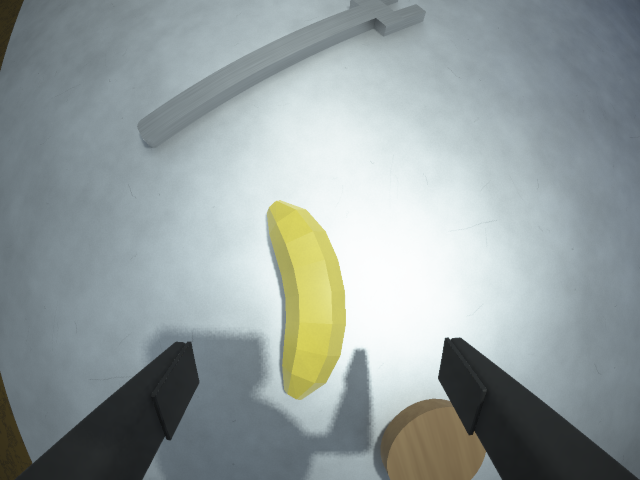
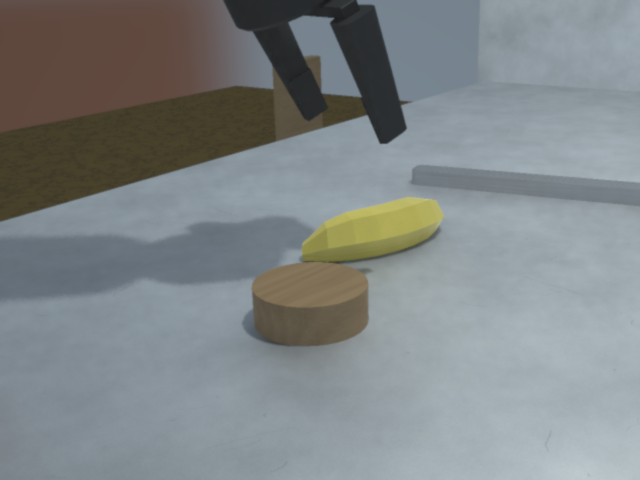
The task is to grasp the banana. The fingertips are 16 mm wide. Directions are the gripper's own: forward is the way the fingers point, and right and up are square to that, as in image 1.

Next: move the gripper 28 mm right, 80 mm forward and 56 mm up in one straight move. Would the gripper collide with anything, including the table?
No.
